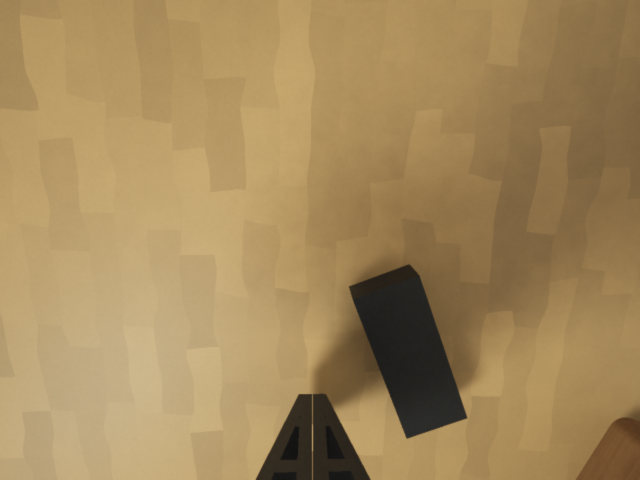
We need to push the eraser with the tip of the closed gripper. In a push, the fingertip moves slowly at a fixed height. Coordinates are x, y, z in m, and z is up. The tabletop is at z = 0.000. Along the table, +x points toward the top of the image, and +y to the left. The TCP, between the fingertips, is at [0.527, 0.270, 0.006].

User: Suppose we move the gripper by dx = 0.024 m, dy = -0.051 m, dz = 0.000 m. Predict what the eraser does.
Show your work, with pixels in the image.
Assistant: The push goes from [312, 413] to [472, 344].
In the image, it goes mostly right.
The center of mass is at [408, 352].
The push's line passes below the center of mass.
Pushing right, below the center of mass, turns it counterclockwise.
Answer: It slides, and turns counterclockwise by about 50° (seen from above).

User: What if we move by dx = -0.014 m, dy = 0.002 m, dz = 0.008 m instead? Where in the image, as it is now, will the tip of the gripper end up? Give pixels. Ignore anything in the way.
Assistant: [307, 467]
